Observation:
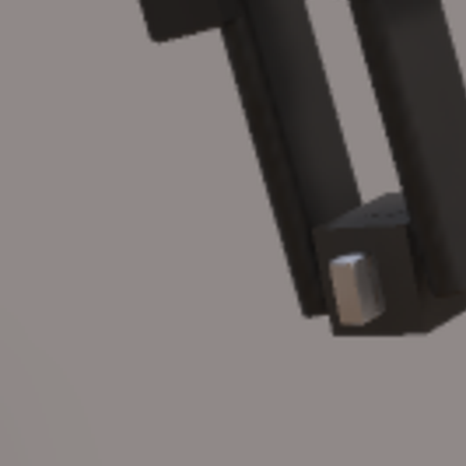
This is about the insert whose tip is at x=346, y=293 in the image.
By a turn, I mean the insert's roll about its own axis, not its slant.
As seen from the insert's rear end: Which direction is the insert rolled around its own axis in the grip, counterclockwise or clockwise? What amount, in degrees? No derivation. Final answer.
6.0° counterclockwise
